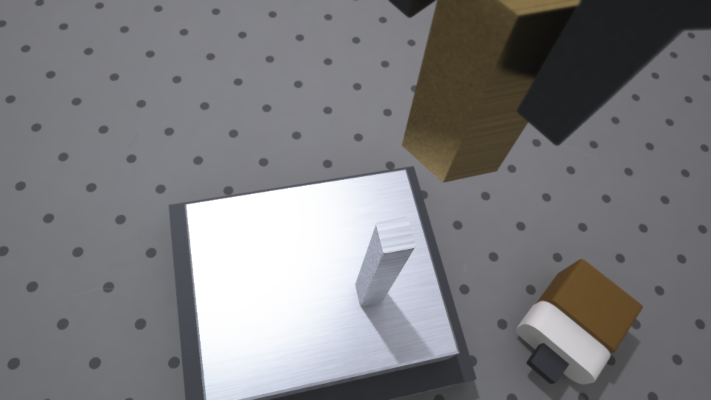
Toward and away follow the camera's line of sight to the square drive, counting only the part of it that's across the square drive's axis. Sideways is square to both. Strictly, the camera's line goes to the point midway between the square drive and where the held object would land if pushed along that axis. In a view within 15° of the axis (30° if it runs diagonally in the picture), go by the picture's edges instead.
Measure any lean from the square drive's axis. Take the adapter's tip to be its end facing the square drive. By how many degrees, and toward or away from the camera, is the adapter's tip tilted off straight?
2 degrees, away from the camera.

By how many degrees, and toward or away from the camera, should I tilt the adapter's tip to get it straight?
2 degrees, toward the camera.

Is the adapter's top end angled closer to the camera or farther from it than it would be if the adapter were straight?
It's angled closer to the camera.

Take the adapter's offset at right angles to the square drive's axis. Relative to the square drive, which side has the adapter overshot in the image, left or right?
Right

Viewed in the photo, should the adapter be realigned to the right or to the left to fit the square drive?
Left

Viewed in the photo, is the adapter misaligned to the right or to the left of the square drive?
Right

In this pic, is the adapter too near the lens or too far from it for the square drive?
Too far

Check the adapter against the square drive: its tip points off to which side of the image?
Right

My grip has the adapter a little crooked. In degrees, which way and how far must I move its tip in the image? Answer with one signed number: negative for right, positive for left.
2°

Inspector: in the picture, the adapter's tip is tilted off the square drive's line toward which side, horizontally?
Right
